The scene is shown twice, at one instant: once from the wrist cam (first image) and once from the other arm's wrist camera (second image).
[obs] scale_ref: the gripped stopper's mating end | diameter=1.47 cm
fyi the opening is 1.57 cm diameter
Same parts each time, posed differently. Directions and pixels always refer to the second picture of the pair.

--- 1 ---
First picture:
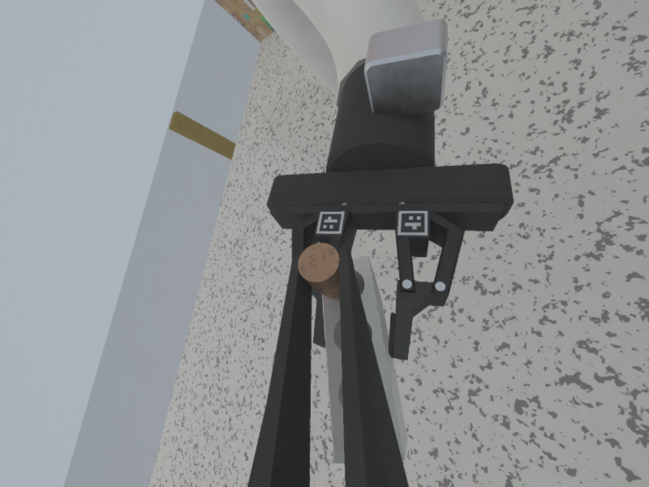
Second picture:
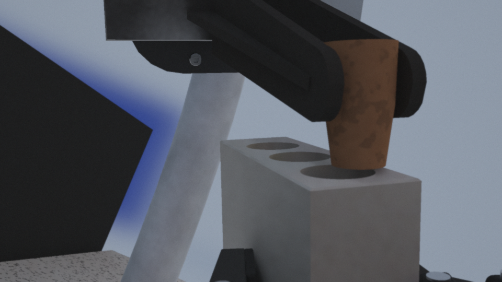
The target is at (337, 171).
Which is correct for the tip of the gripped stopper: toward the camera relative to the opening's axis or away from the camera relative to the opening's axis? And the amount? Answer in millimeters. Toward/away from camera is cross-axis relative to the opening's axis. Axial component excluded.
3 mm away
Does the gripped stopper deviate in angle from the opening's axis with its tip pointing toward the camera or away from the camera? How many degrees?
0.0°
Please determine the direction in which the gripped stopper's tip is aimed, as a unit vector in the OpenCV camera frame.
[0.02, 0.99, 0.13]

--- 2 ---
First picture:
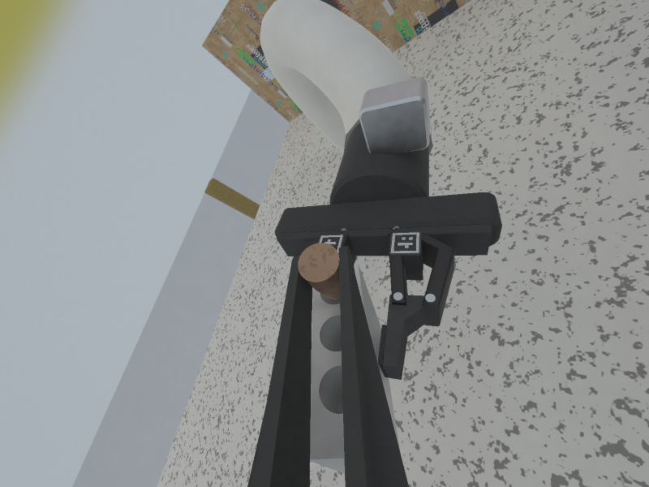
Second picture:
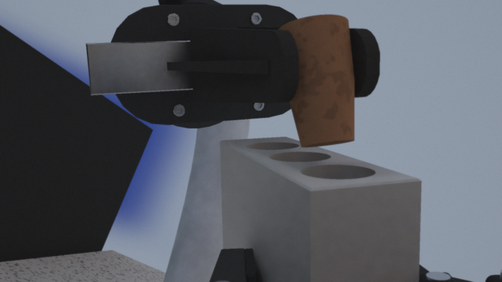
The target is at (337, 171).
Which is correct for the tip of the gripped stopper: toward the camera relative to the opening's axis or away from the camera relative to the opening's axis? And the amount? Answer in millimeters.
2 mm away
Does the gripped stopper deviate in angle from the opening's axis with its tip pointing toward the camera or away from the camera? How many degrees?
11.7° toward
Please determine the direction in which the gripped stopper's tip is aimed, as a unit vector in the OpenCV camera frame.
[0.11, 0.99, -0.09]

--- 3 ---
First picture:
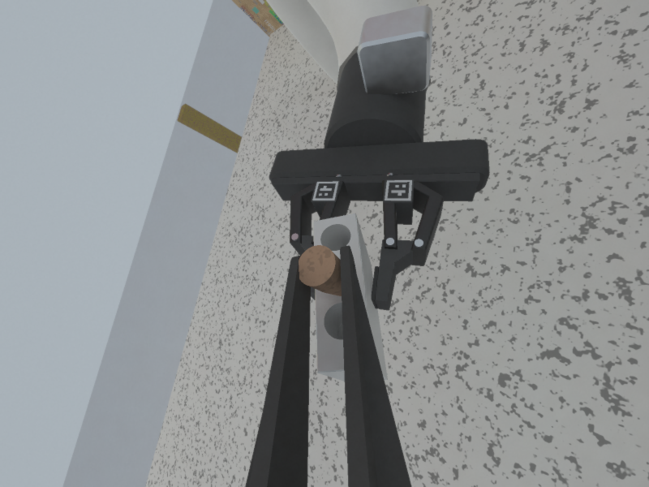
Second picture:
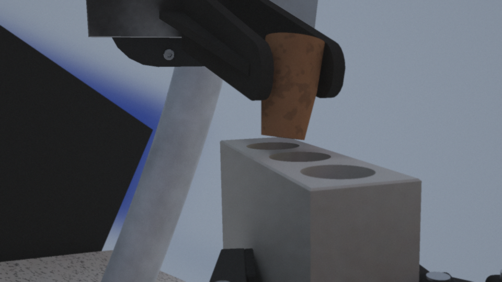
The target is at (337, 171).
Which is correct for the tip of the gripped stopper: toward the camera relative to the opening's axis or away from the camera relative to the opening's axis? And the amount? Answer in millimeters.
24 mm away
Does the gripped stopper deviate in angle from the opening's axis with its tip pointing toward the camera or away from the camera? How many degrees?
8.2° toward
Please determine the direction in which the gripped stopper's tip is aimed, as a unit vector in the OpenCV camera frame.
[-0.12, 0.99, 0.00]

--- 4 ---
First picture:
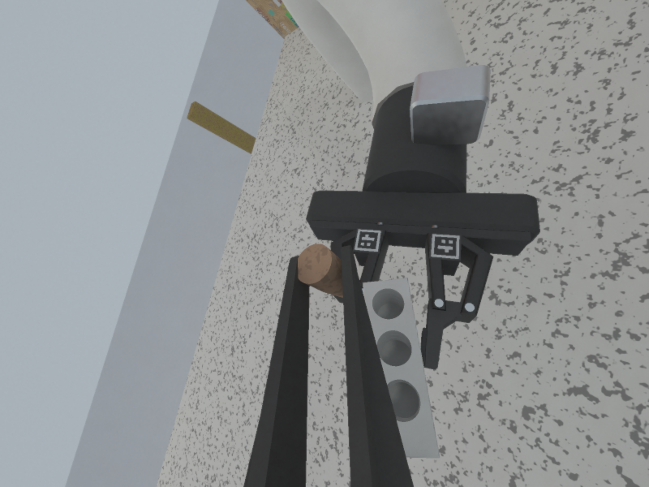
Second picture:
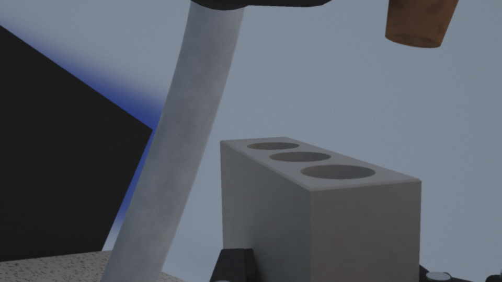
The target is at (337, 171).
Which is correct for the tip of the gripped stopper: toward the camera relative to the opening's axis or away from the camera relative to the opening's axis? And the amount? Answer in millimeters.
7 mm away
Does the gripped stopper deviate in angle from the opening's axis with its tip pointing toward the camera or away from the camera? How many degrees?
8.0° toward
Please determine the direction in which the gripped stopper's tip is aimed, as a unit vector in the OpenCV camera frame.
[-0.23, 0.97, 0.05]

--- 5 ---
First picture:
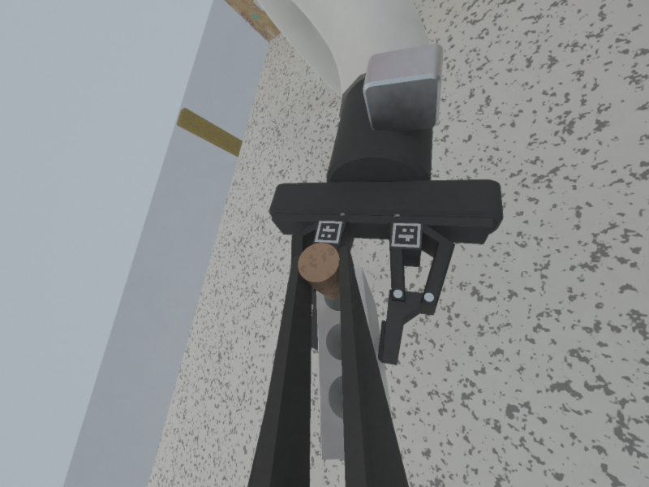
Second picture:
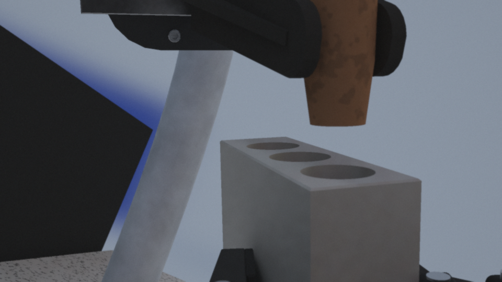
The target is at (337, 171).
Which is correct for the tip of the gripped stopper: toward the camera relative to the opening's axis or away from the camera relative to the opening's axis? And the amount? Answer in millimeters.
0 mm
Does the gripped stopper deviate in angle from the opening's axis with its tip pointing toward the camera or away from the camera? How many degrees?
0.0°
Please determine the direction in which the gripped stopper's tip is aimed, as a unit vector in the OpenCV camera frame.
[0.02, 0.99, 0.13]

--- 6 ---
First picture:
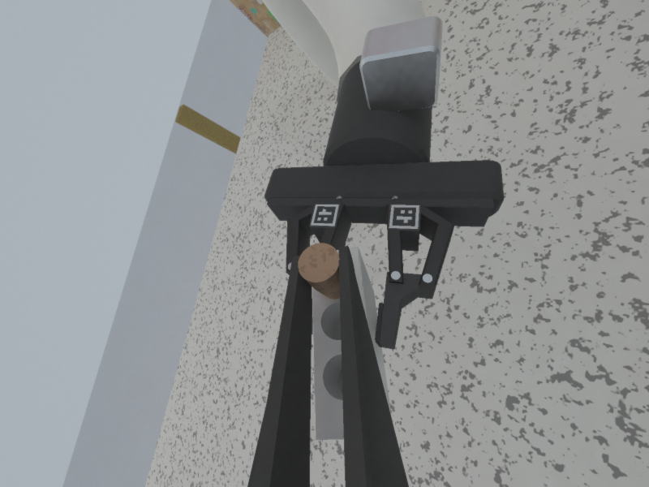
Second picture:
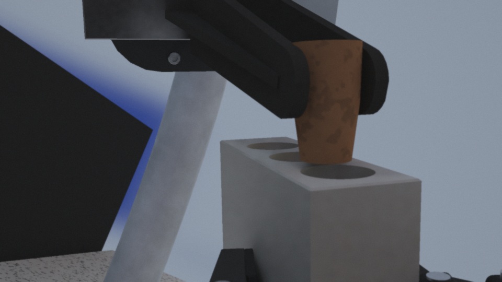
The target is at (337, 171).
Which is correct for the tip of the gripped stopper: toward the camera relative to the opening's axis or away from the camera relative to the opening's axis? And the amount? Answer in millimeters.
6 mm away
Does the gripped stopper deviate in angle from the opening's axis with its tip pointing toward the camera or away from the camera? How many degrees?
0.0°
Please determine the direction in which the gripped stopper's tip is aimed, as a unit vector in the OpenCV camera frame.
[0.02, 0.99, 0.13]
